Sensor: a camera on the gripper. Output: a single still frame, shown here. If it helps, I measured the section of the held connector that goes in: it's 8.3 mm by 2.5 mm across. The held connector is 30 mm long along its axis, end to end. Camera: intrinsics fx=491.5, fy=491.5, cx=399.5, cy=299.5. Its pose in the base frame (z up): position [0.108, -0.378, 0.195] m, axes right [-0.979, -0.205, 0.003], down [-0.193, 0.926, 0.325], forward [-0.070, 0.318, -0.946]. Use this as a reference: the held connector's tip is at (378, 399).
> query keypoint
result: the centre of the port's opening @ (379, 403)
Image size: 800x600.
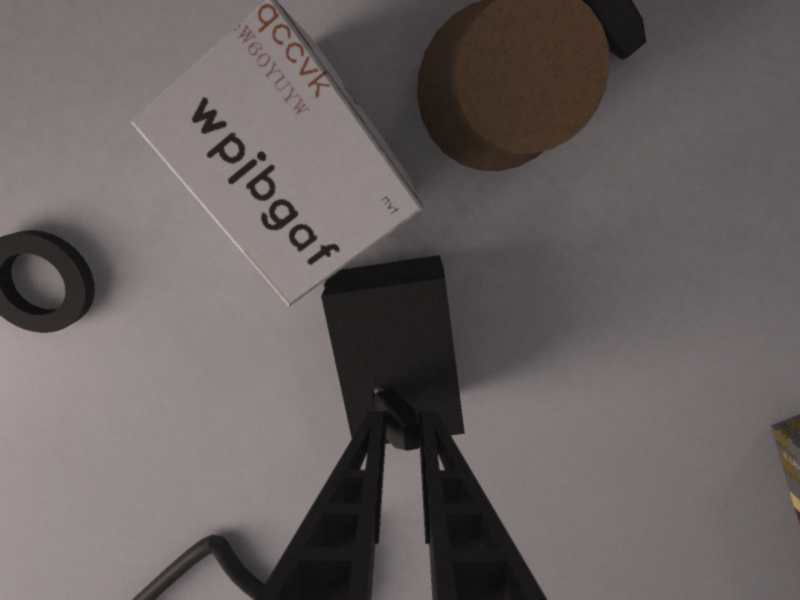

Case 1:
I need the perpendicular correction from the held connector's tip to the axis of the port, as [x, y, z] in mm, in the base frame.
[-0.5, 2.1, 0.0]
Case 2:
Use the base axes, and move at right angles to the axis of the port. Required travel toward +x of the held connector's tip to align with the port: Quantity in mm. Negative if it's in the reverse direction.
-0.5
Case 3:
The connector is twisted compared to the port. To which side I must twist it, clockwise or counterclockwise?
Counterclockwise
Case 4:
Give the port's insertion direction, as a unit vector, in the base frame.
[0.00, 0.00, -1.00]
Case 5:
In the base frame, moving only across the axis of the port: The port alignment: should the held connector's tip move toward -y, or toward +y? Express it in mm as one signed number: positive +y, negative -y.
2.1
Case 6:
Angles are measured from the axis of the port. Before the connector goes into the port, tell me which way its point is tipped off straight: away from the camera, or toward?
Away
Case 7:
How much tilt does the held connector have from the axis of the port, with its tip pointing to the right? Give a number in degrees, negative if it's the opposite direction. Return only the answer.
-18
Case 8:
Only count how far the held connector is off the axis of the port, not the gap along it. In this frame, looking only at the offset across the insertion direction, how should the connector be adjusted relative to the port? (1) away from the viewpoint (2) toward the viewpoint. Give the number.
1
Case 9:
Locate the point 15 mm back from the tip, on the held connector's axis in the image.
(393, 416)
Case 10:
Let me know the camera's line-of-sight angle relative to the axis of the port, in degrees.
31°
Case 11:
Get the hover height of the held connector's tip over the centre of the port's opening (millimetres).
1.0 mm
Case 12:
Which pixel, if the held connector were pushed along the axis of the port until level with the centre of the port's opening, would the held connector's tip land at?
(378, 397)
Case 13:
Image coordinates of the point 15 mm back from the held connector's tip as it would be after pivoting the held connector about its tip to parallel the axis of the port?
(376, 426)
